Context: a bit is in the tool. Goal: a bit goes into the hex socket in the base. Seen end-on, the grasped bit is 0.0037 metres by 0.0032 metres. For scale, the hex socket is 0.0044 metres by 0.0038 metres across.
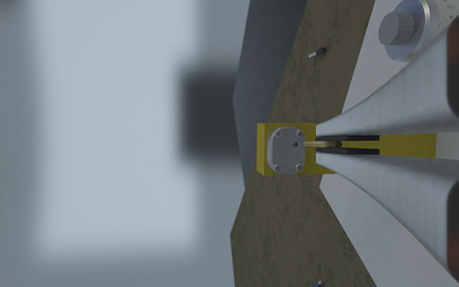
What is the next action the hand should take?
Swing the bit's rear end 3 deg toward the bottom of the picture and 9 deg to the far side, pivoting on its tip. Shift the bit 2.1 mm toward the bottom of the picture and 2.4 mm to the far side. Then push it straight in.
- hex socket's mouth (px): (295, 144)
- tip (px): (305, 143)
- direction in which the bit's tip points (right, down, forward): [0.00, 0.00, 1.00]
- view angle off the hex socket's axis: 22 deg
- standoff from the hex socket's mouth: 23.7 mm
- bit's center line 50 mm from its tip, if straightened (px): (345, 152)
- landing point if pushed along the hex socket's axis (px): (293, 141)
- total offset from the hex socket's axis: 3.2 mm
